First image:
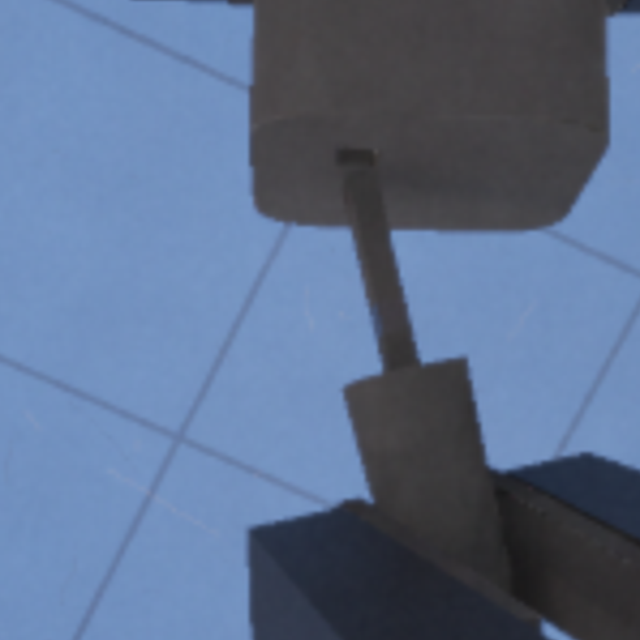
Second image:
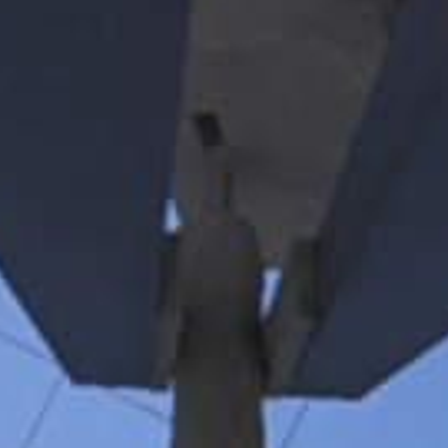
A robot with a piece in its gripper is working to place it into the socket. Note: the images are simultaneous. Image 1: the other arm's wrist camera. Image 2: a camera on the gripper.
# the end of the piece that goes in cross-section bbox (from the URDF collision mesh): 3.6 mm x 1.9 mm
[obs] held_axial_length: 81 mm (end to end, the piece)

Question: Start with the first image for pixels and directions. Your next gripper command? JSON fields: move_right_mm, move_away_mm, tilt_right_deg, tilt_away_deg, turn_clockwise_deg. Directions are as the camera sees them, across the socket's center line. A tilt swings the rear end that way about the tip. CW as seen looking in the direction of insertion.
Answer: {"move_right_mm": 0.0, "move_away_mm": -3.2, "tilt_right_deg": -14, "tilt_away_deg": -5, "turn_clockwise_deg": -4}

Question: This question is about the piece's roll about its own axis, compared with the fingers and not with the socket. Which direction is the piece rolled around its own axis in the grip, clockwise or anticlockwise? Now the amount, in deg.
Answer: anticlockwise, 19°

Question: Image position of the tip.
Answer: [357, 178]

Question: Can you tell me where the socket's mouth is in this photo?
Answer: [357, 158]

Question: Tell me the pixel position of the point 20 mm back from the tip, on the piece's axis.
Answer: [427, 478]

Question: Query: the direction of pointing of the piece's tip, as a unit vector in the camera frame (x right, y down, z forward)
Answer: [-0.21, -0.94, 0.25]

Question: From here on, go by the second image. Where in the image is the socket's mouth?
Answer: [209, 131]

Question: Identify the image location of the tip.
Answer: [218, 160]

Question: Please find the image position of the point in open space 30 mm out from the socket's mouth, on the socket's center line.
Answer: [115, 353]

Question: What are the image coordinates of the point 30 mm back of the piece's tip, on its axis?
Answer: [219, 392]

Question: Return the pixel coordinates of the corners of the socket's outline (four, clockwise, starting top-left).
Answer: [191, 115], [214, 113], [226, 147], [204, 149]

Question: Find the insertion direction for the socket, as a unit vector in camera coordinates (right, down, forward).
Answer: [0.30, -0.76, 0.58]

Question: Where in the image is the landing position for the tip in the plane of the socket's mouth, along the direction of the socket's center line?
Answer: [220, 157]

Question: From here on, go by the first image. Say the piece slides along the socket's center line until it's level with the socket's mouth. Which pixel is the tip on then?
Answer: [357, 172]
